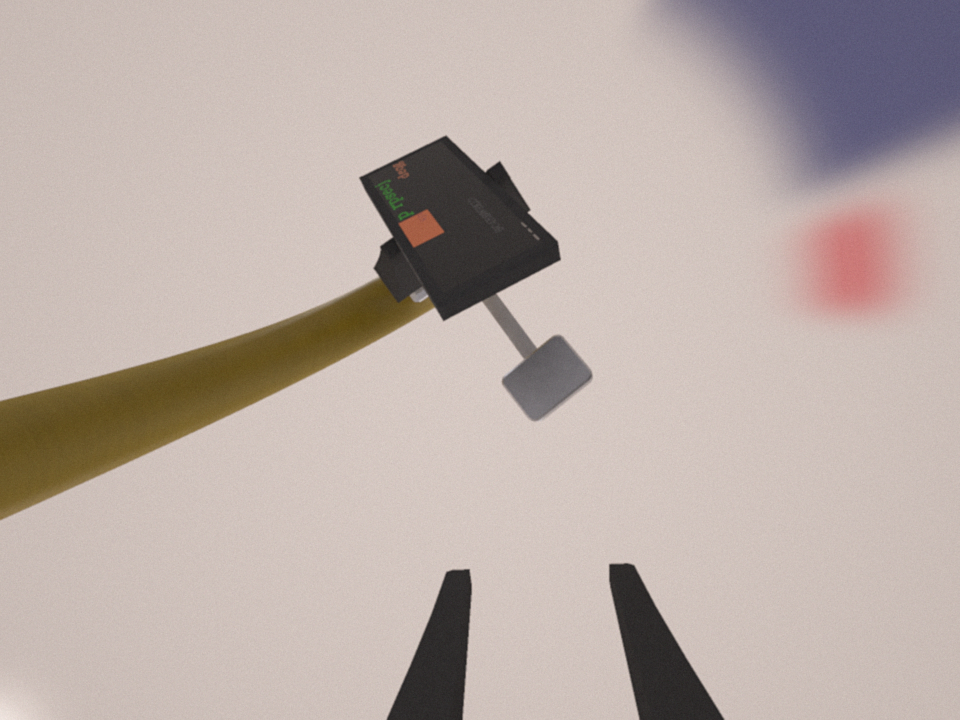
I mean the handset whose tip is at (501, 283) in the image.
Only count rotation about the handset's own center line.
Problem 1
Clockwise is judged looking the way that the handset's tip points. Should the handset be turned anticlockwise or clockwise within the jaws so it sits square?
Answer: Clockwise
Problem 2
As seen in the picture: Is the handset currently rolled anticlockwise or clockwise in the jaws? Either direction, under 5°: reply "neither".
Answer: Clockwise
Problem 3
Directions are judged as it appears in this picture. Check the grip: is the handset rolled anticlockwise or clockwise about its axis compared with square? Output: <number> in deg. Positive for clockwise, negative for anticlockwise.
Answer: 10
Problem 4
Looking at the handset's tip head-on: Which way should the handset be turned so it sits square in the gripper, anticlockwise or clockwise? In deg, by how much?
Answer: 10° anticlockwise
